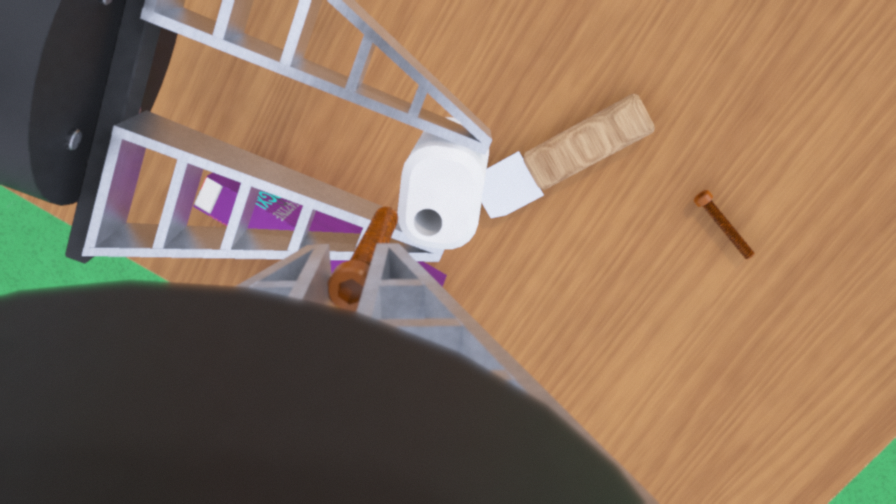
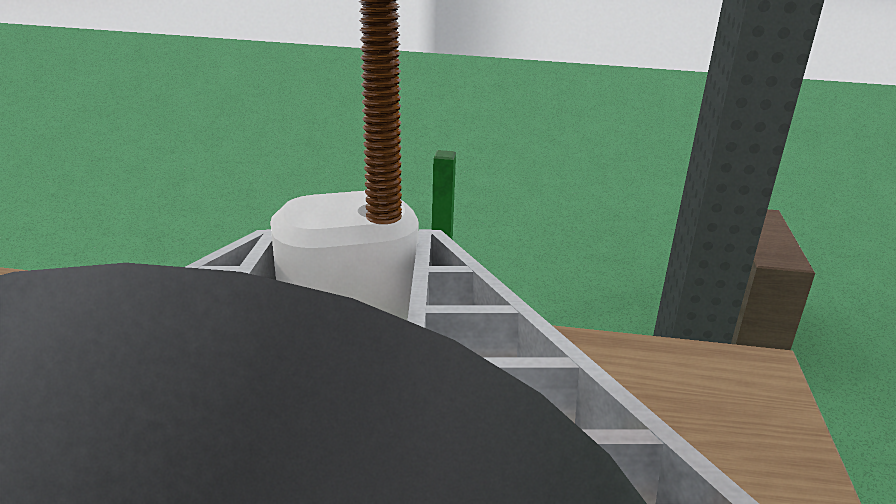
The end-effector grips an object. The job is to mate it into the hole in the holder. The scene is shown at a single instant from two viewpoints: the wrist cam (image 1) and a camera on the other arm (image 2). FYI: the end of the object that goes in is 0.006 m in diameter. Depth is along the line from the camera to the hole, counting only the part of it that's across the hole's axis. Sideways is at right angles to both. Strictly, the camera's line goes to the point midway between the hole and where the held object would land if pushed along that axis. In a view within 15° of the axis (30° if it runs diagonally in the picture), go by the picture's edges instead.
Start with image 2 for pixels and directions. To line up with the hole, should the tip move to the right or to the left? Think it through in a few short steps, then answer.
Tip at [384, 217], hole at [378, 210]
Gap along the axis ≈ 2.9 mm
Pushed straight in, it lands at [384, 233]
Its miss has a component of 5.8 px to the right
Scale that way ≈ 5.93 px/mm
Offset = 5.8 / 5.93 = 1.0 mm
Final answer: left
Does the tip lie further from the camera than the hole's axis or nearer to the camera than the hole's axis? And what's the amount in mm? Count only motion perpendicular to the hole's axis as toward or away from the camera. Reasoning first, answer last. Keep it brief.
Image 2: tip at [384, 217], hole at [378, 210]
Image 1: tip at [386, 217], hole at [428, 222]
Let g be the gap along the axis, d the offset away from image 2's camera, and s the offset to the right in image 2
s ≈ 1.0 mm
In image 2 it looks -1.2 mm out along the axis: 0.92 g + 0.4 d = -1.2
In image 1 it looks -9.7 mm across the axis (right is positive): 1.0 d + 0.04 s = -9.7
Solving: g = 2.9 mm, d = -9.7 mm
Final answer: nearer, 9.7 mm
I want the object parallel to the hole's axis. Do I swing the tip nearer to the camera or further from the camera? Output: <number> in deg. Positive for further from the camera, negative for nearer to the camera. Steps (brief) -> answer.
If it were straight, the object would be seen about 66° from end-on
It's seen about 67° from end-on
Its rear end leans 67 - 66 = 1° further from the camera, so its tip points nearer to the camera
Final answer: 1
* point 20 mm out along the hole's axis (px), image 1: [417, 251]
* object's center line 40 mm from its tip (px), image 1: [354, 284]
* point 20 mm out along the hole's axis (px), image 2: [374, 97]
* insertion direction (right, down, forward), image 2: [-0.02, 0.89, 0.45]
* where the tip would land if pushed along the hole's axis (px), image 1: [388, 213]
